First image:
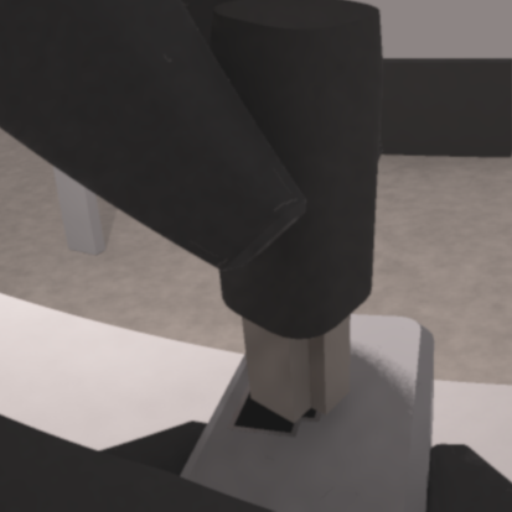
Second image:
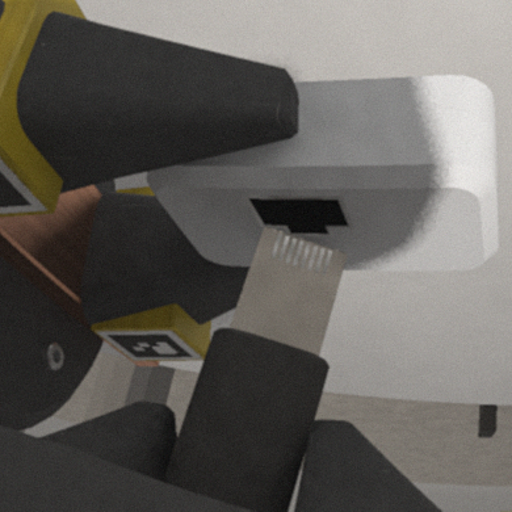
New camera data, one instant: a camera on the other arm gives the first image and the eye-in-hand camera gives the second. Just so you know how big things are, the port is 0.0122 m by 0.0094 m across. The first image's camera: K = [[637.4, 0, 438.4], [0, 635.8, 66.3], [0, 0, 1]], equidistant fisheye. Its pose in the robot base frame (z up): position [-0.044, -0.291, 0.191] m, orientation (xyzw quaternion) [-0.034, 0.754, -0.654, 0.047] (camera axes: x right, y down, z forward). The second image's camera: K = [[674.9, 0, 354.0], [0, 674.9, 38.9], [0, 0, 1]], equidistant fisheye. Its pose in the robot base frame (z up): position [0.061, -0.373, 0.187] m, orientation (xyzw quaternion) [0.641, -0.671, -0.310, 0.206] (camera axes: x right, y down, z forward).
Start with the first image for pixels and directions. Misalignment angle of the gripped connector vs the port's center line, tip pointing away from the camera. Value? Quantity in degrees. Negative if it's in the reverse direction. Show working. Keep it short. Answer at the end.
If it were straight, the gripped connector would be seen about 54° from end-on
It's seen about 44° from end-on
Its back end leans 54 - 44 = 10° closer to the camera, so its tip points farther from the camera
Answer: 10
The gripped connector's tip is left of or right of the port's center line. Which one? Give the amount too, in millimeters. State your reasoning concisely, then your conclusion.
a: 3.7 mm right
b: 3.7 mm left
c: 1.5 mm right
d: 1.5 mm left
Tip at [301, 385], port at [273, 400]
Gap along the axis ≈ 3.1 mm
Pushed straight in, it lands at [303, 404]
Its miss has a component of 29.1 px right
Scale that way ≈ 7.83 px/mm
Offset = 29.1 / 7.83 = 3.7 mm
Answer: a
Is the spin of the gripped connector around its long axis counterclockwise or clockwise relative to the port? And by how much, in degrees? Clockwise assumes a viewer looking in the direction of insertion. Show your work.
Across its tip, its midline runs from [274, 370] to [330, 400]
Matched to the port, that would run from [267, 380] to [336, 390]
So it's rolled about 26° clockwise
Answer: clockwise, 26°
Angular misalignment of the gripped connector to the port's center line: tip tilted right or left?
left
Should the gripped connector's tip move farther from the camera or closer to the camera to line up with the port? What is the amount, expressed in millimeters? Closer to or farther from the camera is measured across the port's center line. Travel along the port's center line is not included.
farther, 1.2 mm
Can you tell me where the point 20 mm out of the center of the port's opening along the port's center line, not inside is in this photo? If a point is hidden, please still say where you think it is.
[258, 264]
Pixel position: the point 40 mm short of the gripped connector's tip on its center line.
[295, 80]
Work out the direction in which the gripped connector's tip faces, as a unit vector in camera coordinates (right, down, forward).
[-0.09, 0.95, 0.29]
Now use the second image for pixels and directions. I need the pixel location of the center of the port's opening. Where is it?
[299, 212]
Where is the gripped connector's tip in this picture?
[302, 246]
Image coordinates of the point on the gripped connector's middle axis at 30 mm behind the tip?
[236, 457]
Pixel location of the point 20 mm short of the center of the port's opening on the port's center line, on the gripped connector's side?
[273, 353]
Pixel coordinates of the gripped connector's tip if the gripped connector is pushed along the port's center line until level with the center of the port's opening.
[305, 226]
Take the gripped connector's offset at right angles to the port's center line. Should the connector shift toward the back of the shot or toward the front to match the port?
Toward the front
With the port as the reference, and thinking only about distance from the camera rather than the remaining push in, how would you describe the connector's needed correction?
Closer to the camera
